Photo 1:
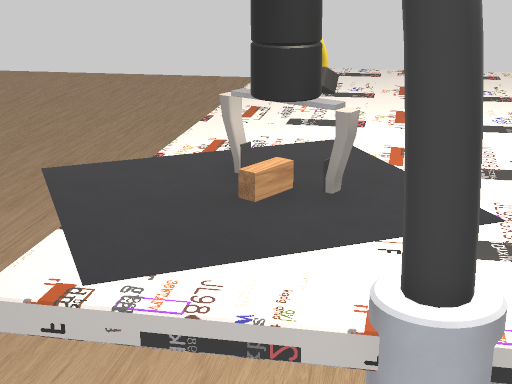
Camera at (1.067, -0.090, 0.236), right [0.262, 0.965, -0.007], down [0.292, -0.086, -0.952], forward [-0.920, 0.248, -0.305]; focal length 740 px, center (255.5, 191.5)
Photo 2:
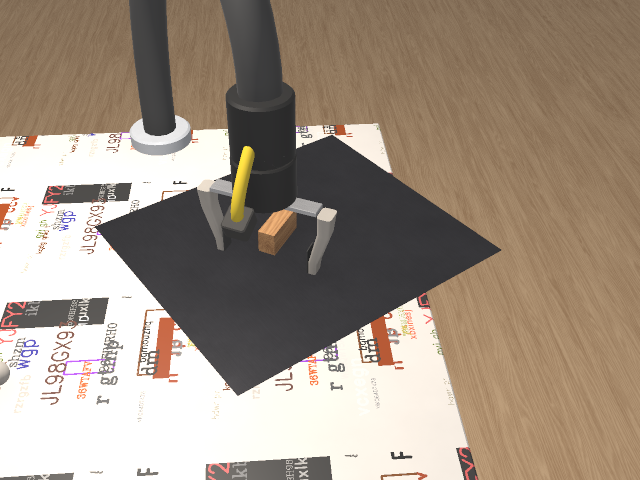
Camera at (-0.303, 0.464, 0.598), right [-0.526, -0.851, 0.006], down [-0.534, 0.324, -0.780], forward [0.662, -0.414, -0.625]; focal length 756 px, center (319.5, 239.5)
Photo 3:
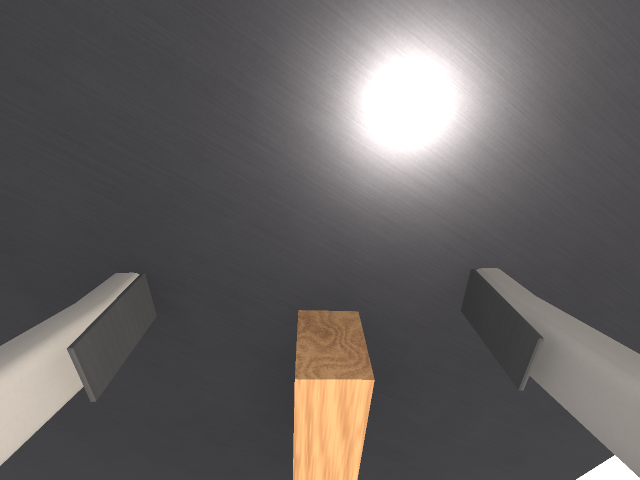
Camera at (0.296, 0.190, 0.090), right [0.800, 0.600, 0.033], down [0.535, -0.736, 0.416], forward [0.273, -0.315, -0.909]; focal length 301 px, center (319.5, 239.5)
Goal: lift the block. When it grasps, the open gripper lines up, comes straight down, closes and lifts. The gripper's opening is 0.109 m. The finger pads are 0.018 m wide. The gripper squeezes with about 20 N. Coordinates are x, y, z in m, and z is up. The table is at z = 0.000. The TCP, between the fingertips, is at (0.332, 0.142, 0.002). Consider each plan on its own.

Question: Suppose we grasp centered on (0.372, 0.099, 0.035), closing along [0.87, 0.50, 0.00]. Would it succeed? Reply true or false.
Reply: false

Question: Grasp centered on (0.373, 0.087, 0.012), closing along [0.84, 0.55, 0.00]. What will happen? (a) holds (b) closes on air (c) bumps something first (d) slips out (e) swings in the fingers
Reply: a

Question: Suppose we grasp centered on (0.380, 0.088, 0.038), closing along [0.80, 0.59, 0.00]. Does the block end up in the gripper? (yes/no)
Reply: no

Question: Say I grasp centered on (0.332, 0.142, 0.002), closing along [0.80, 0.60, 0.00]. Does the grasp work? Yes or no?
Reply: No

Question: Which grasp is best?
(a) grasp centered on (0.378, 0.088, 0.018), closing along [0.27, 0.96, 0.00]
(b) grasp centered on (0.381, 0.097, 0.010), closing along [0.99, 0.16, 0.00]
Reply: (b)

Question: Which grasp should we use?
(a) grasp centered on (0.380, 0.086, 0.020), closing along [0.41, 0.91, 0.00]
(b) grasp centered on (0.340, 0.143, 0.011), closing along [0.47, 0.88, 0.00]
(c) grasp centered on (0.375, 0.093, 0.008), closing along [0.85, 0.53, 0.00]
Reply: (c)

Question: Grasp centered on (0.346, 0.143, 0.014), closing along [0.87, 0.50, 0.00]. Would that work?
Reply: Yes.

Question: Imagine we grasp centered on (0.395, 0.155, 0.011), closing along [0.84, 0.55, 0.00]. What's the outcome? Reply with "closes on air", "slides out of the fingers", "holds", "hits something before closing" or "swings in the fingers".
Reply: hits something before closing

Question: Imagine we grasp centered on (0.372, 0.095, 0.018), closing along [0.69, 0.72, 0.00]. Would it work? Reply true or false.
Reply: true

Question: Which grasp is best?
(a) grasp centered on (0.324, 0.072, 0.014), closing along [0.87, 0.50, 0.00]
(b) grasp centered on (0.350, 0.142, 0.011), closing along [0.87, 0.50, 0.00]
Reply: (b)

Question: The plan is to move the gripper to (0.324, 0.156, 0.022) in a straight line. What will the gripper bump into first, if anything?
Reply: Nothing
